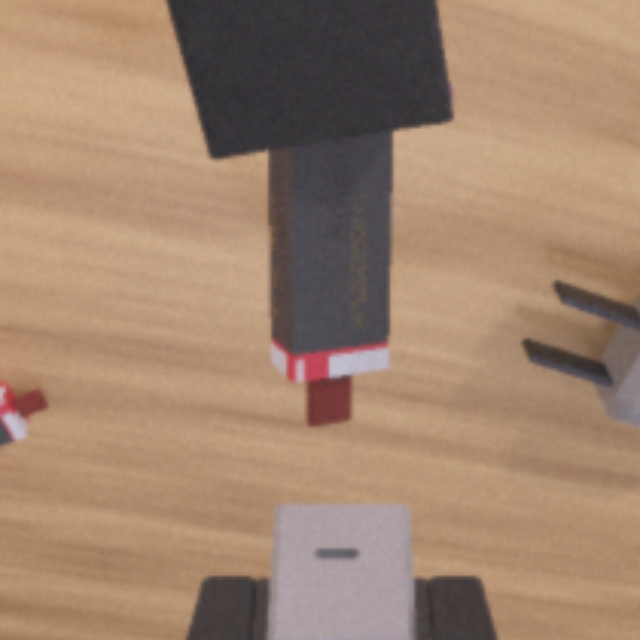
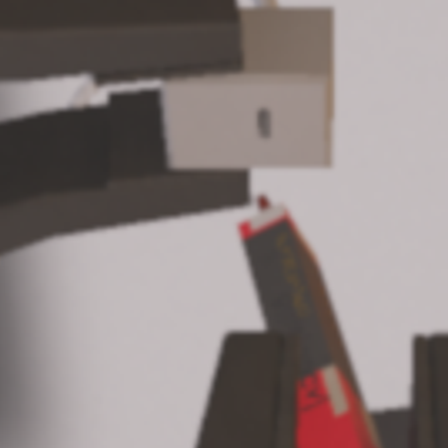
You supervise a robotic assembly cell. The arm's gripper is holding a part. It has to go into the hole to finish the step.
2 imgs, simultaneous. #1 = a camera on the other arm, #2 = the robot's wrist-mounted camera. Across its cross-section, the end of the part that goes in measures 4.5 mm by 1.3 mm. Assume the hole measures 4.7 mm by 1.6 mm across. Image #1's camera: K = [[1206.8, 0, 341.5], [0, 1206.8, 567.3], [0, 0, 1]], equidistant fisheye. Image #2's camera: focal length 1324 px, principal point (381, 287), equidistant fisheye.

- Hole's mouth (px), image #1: (336, 553)
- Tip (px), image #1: (329, 421)
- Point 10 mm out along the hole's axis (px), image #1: (336, 479)
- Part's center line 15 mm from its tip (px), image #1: (329, 268)
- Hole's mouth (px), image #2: (264, 123)
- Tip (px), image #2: (267, 206)
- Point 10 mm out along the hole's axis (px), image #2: (259, 176)
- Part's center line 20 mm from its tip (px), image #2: (305, 332)
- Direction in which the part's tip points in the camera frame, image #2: [-0.26, -0.68, 0.68]
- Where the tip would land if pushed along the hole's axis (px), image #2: (274, 119)
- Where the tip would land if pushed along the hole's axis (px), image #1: (330, 544)

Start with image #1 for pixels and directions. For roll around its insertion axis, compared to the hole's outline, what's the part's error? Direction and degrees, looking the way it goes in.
Counterclockwise 23°

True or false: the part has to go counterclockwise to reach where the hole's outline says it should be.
False.

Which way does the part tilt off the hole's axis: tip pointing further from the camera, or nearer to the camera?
Nearer

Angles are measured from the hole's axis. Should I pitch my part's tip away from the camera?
Yes.

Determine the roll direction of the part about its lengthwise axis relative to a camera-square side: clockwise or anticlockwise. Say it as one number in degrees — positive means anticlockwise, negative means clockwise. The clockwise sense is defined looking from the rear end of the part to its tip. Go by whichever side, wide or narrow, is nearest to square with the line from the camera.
23

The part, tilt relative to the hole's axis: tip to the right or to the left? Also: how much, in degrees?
0°

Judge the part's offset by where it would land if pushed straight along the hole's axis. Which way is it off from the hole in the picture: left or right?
Left

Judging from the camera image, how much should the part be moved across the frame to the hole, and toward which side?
1 mm toward the right

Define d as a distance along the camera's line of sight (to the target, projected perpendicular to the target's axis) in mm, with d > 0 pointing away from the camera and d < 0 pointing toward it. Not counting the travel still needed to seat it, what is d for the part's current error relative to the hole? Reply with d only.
1

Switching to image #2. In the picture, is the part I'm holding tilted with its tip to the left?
Yes

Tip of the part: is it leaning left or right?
Left.
